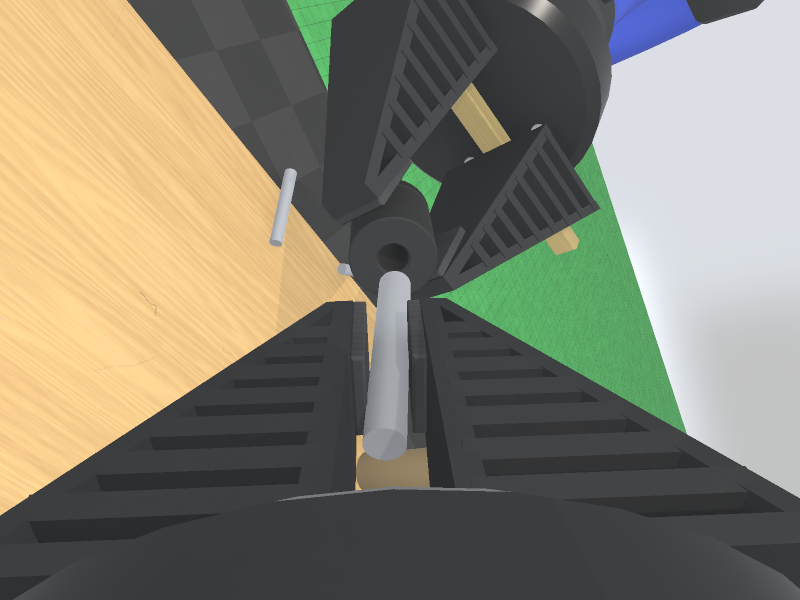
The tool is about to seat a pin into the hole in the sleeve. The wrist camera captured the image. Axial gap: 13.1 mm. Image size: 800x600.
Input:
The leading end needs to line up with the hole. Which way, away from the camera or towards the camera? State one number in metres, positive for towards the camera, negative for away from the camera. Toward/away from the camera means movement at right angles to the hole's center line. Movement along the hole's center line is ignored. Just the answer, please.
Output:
0.000
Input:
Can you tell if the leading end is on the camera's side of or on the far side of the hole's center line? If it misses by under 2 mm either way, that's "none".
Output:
none
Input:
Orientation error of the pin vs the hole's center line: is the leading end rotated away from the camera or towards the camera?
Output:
towards
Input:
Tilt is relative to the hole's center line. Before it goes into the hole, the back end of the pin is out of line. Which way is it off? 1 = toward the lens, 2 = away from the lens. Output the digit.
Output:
2
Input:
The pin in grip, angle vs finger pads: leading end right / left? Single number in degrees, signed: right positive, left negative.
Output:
4
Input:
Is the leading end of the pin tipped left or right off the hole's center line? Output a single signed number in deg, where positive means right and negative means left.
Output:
4
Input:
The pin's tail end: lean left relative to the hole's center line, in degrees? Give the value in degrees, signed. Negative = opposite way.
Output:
4
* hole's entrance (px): (393, 259)
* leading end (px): (394, 284)
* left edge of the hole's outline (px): (377, 260)
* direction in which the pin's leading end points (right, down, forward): [0.02, -0.54, 0.84]
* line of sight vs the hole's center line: 26 deg
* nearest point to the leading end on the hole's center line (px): (394, 284)
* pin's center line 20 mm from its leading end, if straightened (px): (397, 332)
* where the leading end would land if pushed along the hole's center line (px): (393, 259)
